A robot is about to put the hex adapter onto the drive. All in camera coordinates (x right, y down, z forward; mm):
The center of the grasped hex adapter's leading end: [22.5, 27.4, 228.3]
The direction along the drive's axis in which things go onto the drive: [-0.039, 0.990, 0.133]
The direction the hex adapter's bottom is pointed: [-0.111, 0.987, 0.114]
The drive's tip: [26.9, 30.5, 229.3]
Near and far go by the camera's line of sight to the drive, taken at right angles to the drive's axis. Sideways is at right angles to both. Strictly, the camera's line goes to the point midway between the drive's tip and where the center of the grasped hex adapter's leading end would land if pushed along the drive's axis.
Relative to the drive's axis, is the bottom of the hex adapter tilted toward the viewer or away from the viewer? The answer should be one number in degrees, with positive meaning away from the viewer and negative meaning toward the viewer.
-1.5

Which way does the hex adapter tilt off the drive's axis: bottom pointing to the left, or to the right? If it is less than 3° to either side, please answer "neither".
Left

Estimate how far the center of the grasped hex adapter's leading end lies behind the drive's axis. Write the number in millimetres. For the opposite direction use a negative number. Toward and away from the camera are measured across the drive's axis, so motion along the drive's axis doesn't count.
-1.1

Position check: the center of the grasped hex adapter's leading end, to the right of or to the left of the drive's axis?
Left
